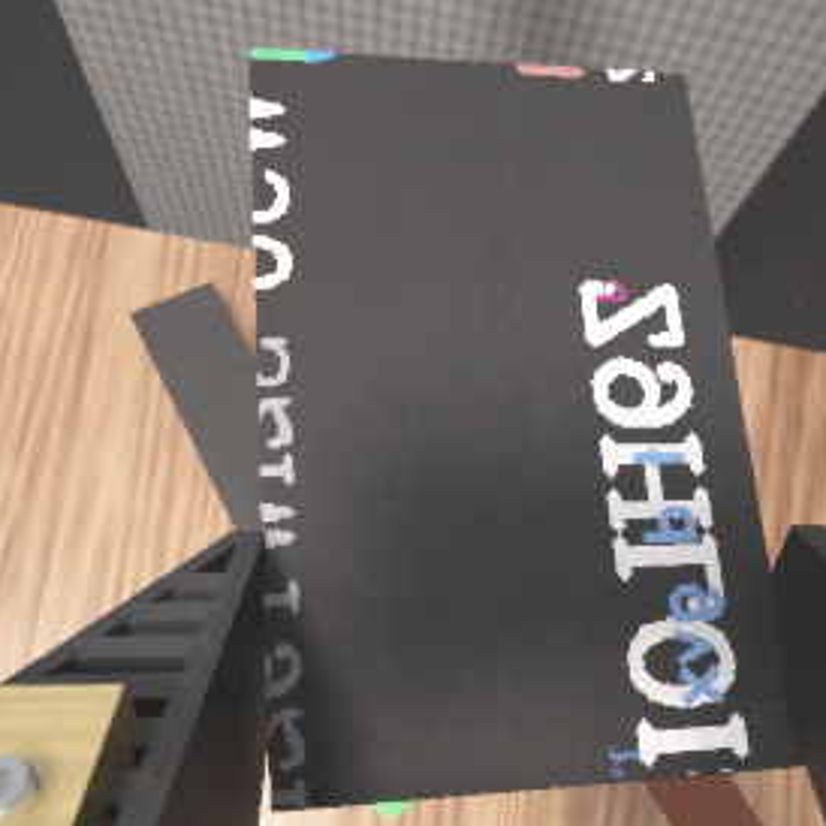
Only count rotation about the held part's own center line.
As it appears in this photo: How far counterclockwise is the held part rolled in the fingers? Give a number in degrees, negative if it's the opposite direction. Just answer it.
-6
